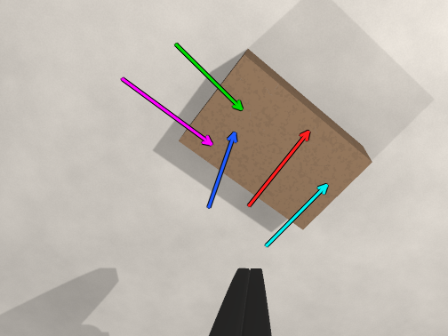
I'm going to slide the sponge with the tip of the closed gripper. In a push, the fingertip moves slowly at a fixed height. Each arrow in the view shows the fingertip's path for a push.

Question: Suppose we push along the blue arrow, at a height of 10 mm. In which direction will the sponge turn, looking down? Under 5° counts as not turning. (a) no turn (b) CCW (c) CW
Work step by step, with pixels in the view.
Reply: The push goes from [208, 206] to [234, 133].
In the view, it goes mostly up.
The center of mass is at [276, 143].
The push's line passes left of the center of mass.
Pushing up, left of the center of mass, turns it clockwise.
Answer: c
